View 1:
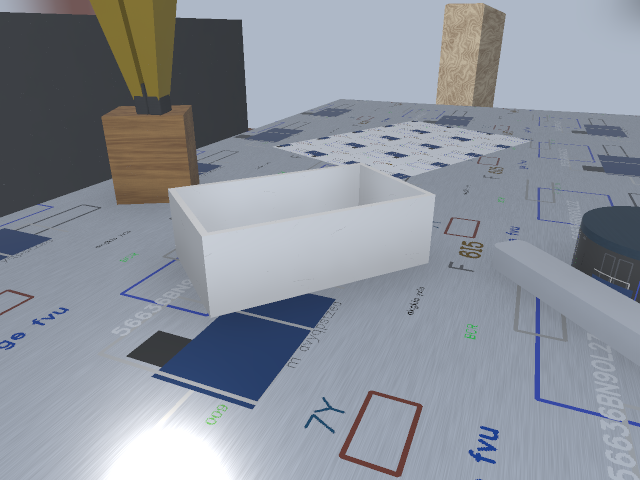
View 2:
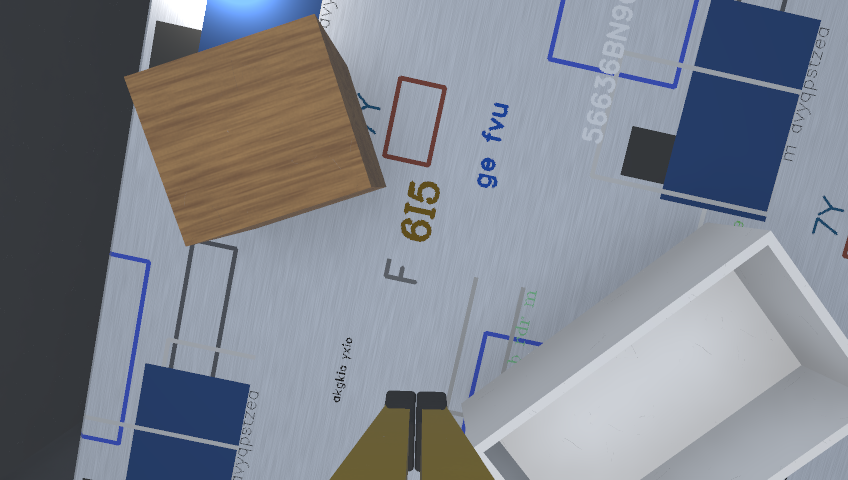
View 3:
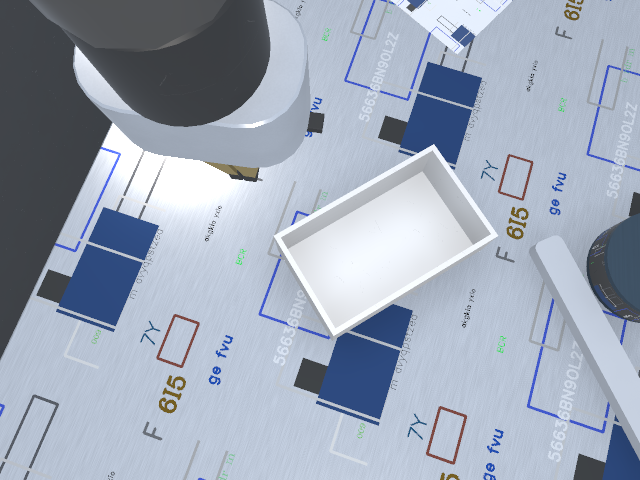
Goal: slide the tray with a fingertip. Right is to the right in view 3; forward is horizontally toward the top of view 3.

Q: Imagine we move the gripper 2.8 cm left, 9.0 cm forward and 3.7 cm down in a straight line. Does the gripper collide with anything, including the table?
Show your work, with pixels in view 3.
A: Path of the gripper's tip: (245, 170) to (219, 82)
Height above the table: 9.0 cm to 5.3 cm
After 6.9 cm, a finger hits the block at (213, 91).
Answer: Yes
